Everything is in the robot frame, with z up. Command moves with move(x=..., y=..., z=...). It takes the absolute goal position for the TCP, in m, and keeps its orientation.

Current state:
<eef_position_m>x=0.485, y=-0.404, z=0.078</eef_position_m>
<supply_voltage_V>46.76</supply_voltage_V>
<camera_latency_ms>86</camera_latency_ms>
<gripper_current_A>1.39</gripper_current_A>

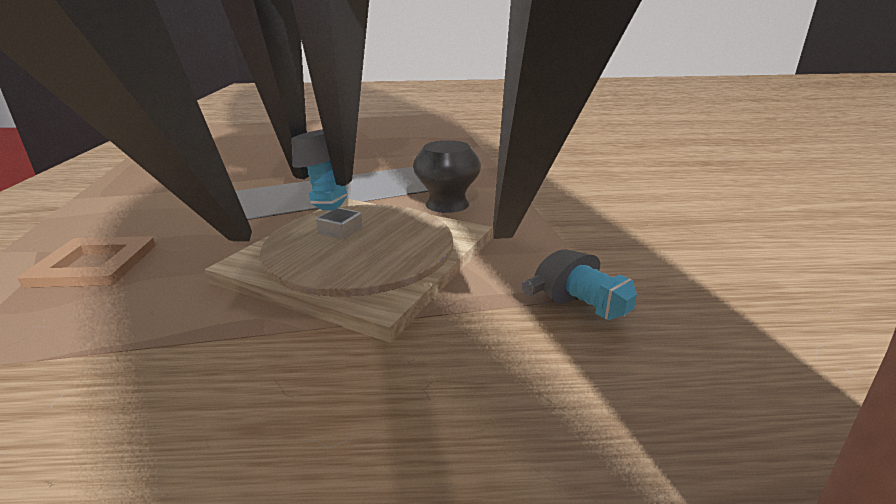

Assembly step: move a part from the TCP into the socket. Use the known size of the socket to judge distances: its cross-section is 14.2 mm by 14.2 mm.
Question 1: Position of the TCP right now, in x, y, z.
x=0.485, y=-0.404, z=0.078

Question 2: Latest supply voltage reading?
46.76 V
